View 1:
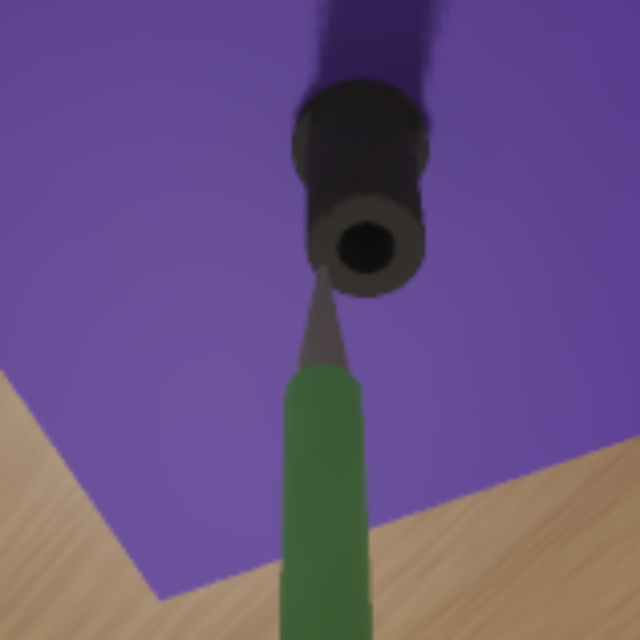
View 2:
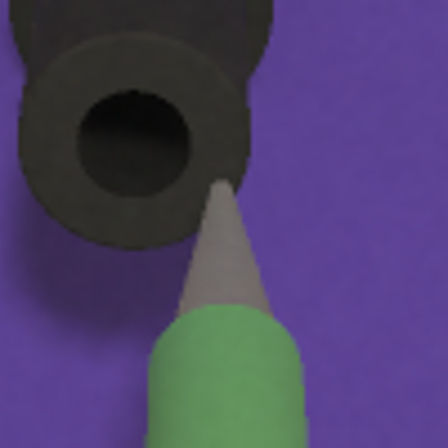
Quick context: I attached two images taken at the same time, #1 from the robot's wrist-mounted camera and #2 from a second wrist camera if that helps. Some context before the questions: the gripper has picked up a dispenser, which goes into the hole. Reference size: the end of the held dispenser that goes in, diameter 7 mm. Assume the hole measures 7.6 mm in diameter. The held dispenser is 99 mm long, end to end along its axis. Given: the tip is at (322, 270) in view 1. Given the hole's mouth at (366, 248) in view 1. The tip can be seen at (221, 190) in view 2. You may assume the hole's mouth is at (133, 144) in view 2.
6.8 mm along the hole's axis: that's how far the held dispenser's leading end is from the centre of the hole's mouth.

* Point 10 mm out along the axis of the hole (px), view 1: (368, 288)
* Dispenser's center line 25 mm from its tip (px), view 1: (323, 382)
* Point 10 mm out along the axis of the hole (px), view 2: (130, 201)
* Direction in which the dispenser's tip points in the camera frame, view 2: [-0.02, -0.42, 0.91]
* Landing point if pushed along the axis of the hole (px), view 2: (221, 152)
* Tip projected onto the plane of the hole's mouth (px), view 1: (321, 244)
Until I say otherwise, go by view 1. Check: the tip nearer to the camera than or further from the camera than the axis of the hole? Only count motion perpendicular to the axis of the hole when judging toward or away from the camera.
Nearer
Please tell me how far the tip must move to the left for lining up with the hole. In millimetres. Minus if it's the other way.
-6
